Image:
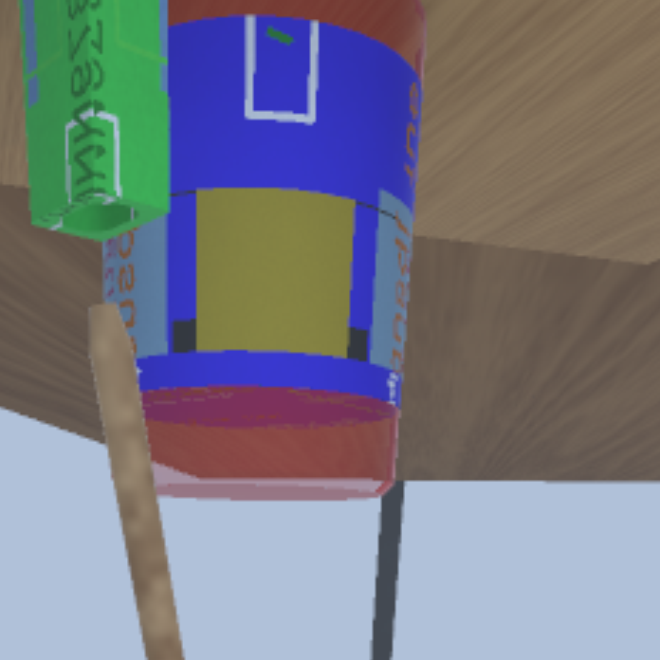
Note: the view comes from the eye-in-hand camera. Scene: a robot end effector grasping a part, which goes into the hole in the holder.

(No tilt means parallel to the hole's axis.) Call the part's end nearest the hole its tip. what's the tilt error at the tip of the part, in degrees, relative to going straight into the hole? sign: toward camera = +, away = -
+4.0°
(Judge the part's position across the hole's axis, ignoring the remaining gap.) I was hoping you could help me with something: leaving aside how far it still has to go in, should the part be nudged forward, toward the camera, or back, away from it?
back
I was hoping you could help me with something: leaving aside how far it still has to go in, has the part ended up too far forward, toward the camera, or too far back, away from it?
forward
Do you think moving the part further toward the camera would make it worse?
Yes
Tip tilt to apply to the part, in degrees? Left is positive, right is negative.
-9.7°
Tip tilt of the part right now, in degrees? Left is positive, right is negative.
+9.7°
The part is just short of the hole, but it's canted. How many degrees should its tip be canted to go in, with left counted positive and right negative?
-9.7°
